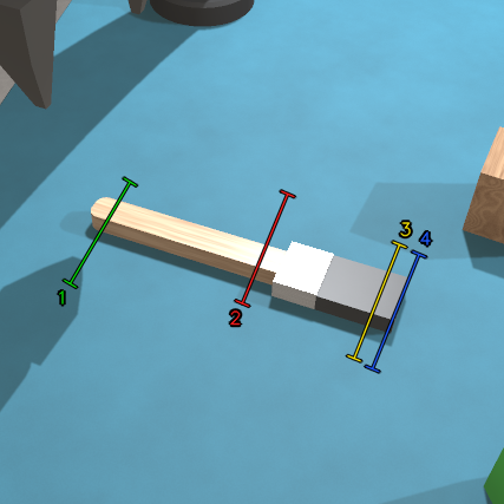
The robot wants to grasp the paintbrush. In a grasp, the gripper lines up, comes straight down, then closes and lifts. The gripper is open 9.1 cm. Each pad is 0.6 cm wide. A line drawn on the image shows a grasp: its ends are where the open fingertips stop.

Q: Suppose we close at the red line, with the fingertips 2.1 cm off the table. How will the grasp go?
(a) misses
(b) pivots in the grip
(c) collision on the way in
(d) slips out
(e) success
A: a
